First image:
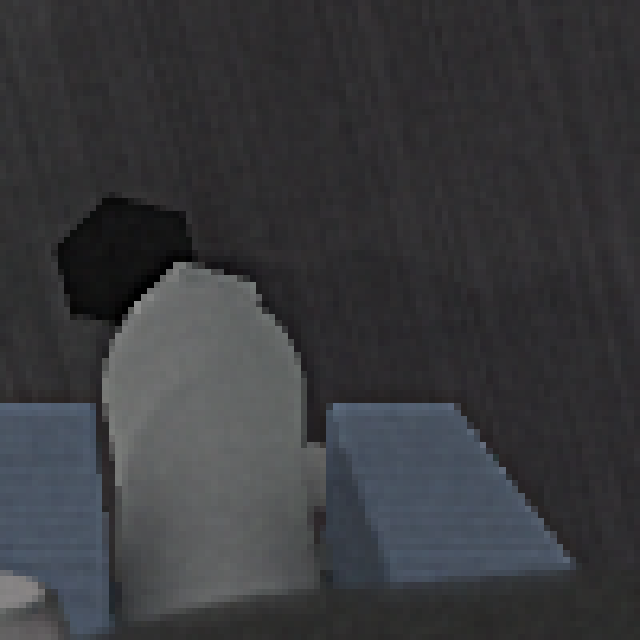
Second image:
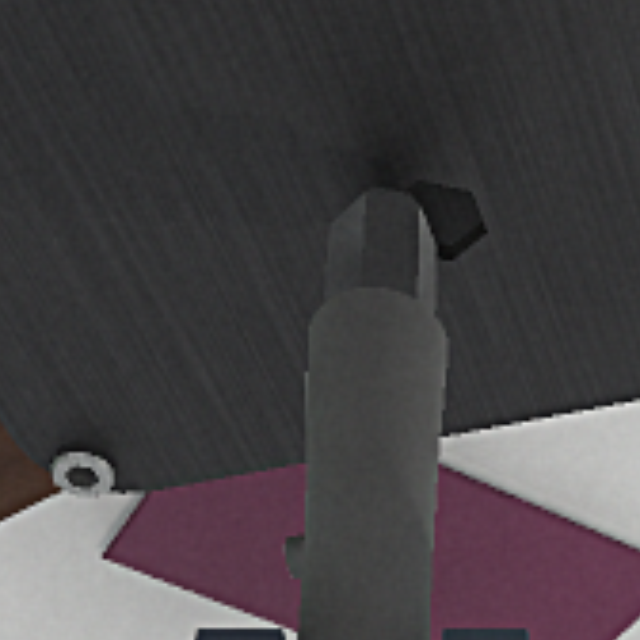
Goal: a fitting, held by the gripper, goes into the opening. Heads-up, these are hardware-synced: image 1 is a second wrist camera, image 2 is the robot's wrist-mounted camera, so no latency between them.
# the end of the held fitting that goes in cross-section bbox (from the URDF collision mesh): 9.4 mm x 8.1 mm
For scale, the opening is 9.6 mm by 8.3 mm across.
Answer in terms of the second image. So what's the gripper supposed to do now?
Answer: Tilt the fitting's rear end 2.0 degrees left, pivoting on its tip. Shift the fitting 4.5 mm right and 2.4 mm away from the camera. Then push it straight in.
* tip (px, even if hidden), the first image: [197, 324]
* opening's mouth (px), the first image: [128, 267]
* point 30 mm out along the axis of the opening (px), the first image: [148, 397]
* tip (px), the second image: [384, 215]
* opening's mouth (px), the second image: [435, 221]
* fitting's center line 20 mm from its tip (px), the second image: [376, 376]
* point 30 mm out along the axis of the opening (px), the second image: [416, 466]
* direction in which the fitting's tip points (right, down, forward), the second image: [-0.04, -0.74, 0.67]
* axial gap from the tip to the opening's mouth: 2.8 mm
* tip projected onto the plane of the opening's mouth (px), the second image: [386, 195]
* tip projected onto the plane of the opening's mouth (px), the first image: [195, 313]

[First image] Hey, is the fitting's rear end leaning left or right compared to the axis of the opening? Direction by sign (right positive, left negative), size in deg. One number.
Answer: -2.0

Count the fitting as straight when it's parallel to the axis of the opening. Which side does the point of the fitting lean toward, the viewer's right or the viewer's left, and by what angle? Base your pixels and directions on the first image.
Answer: The viewer's right, 2.0°
